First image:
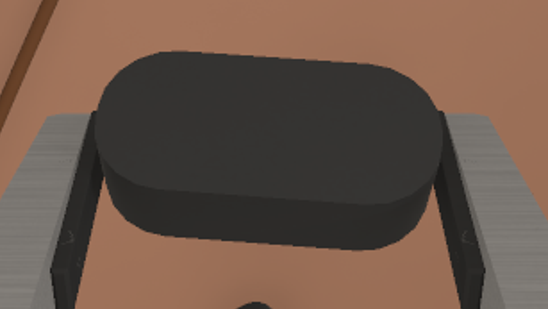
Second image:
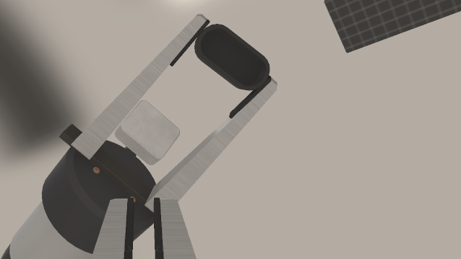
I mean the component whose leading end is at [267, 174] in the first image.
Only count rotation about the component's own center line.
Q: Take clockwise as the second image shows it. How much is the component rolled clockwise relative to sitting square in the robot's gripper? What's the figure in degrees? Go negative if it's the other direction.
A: -4
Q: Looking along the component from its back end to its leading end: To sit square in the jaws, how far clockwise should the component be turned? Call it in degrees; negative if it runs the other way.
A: -4
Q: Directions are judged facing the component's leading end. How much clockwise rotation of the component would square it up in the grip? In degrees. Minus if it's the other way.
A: 4
